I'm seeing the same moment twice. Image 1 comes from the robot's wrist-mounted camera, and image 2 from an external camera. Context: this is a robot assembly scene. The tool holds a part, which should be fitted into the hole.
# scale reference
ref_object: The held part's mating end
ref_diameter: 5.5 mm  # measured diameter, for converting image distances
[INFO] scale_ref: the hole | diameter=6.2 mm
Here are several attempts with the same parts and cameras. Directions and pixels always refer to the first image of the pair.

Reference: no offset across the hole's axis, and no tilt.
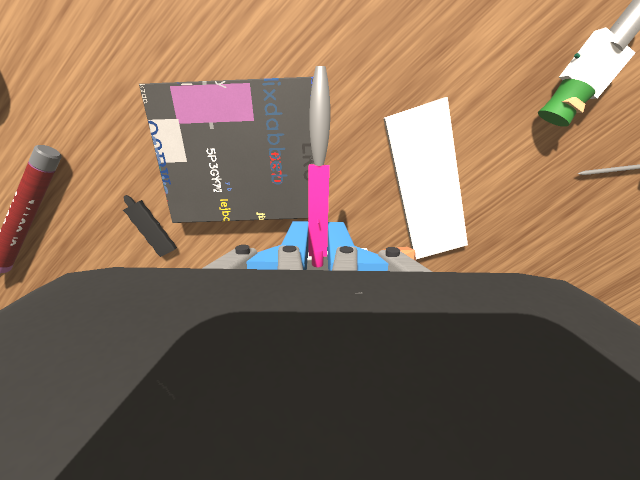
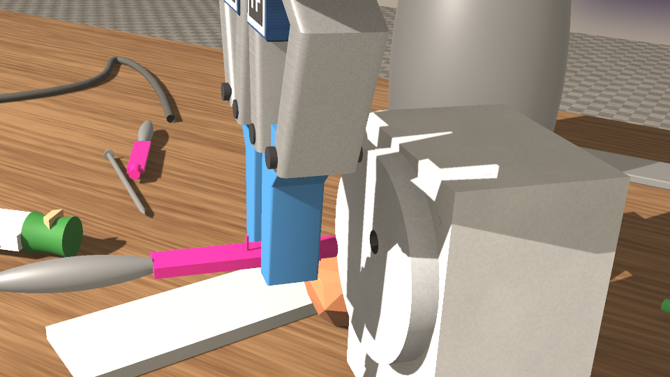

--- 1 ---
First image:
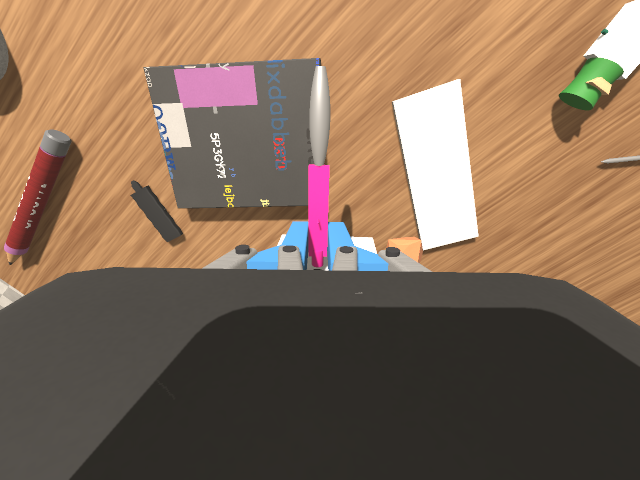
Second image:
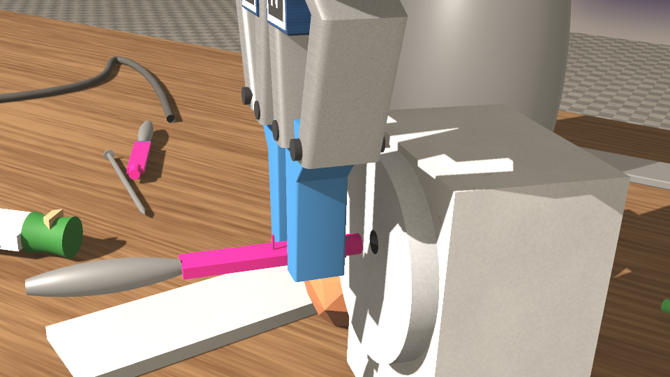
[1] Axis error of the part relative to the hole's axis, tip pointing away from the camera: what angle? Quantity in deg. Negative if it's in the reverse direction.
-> -1.6

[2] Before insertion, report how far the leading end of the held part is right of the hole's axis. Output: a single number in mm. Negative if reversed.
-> 0.0

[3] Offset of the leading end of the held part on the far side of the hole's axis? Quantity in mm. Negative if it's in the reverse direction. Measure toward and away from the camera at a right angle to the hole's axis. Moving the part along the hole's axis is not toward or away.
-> -0.1

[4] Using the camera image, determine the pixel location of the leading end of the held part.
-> (317, 264)

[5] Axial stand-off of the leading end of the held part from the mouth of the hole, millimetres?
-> 4.0 mm

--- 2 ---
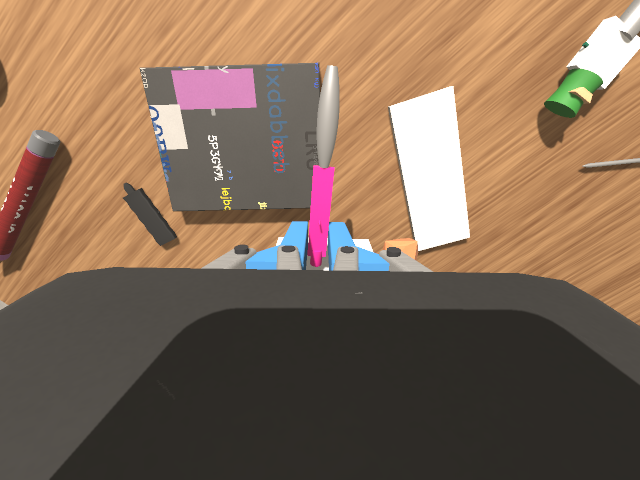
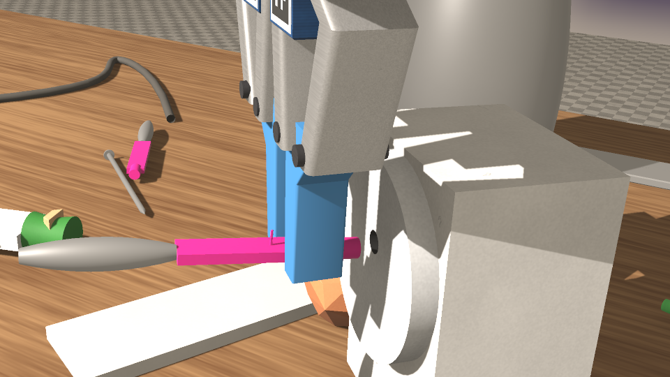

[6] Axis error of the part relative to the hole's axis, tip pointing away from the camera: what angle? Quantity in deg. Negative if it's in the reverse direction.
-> 3.5

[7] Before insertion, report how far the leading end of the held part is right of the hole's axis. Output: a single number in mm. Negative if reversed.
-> -1.9

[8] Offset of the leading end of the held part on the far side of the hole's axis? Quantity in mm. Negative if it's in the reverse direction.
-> 0.1

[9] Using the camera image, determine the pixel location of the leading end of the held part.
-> (315, 263)

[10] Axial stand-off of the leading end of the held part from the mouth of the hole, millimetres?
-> 5.0 mm

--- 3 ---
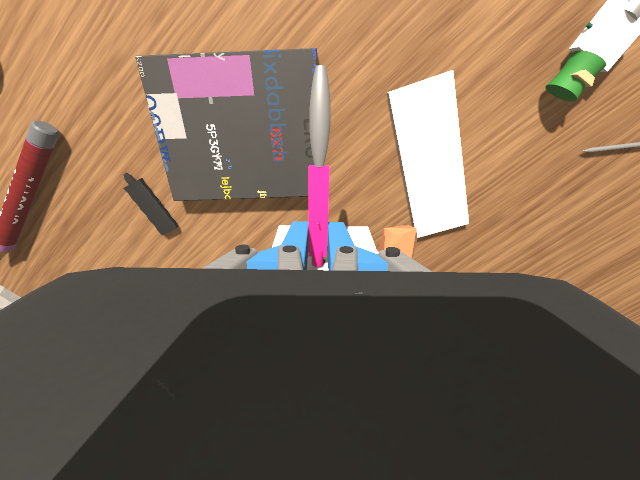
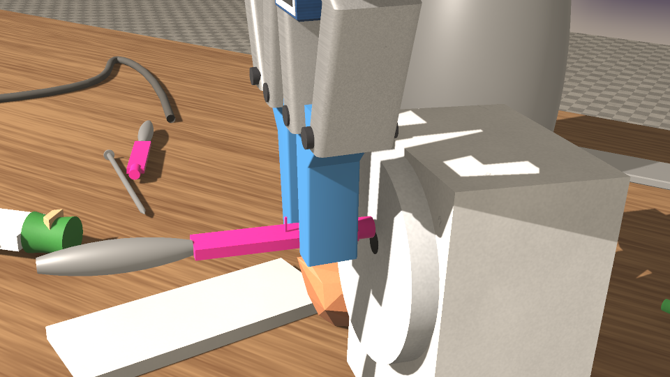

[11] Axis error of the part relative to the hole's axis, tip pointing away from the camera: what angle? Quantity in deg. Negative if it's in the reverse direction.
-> -1.0

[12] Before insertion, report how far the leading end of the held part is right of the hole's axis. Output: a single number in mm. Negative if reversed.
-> -0.7

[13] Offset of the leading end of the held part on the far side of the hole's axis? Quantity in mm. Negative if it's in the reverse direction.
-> -4.8

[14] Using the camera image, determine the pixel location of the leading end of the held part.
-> (317, 264)

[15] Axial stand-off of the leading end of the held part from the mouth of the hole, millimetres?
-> 1.2 mm

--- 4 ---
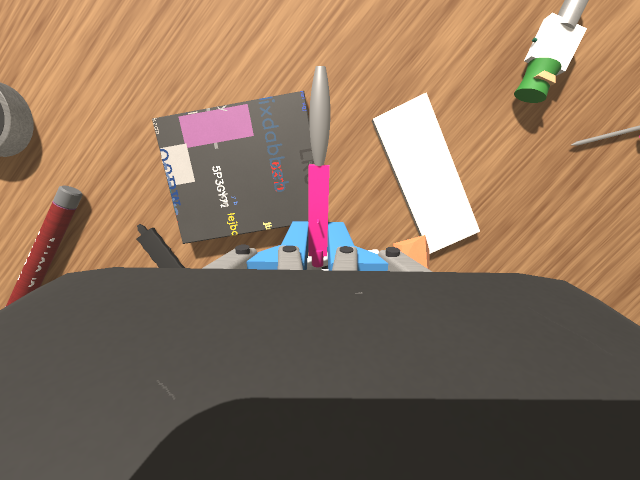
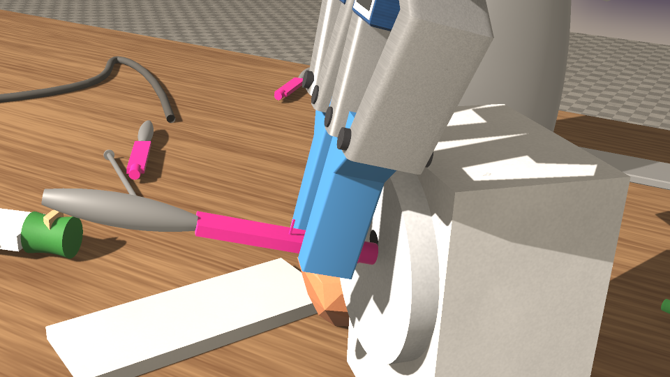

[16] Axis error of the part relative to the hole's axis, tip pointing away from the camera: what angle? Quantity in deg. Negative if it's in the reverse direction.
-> 13.5

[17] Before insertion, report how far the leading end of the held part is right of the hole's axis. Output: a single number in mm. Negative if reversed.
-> -4.5

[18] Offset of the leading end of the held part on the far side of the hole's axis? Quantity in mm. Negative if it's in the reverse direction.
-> 1.1

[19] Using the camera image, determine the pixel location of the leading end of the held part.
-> (317, 264)

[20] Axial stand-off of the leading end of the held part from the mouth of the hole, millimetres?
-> 1.5 mm
